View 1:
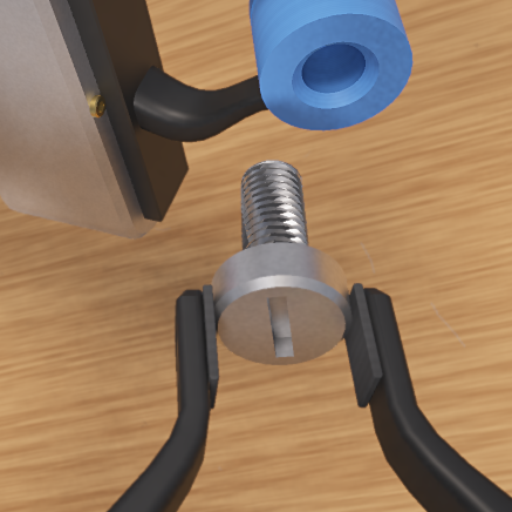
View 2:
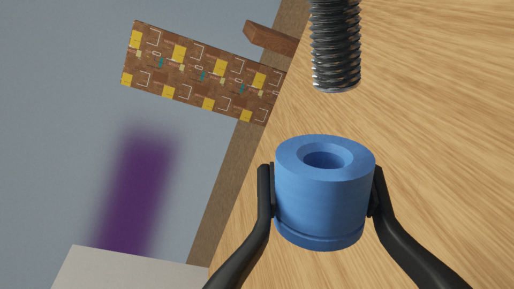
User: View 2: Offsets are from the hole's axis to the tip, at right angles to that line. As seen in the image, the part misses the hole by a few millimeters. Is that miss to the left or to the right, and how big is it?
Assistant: To the right, 1.1 mm
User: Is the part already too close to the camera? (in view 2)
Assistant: Yes
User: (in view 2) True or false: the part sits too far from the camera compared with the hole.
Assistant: False
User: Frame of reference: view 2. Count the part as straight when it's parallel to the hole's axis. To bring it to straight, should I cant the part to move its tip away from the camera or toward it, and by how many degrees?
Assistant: Tip toward the camera, 5°
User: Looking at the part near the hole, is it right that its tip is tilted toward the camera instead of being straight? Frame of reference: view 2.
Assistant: No
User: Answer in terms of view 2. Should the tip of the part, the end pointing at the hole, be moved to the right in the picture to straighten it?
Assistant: No
